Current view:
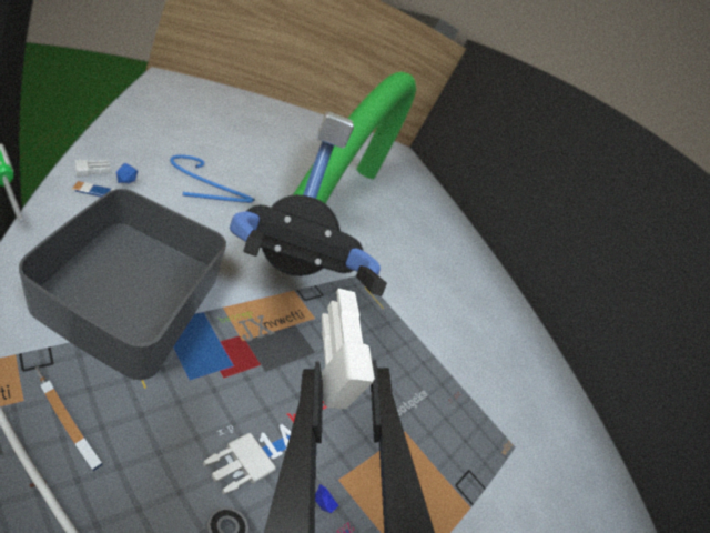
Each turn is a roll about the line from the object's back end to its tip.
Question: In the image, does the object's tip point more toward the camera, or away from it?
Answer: away
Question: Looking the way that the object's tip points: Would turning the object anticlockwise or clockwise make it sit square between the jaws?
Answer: anticlockwise
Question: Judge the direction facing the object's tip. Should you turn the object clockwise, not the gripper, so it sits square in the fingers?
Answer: yes
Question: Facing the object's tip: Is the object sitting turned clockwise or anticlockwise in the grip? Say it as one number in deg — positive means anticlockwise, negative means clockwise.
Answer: 26
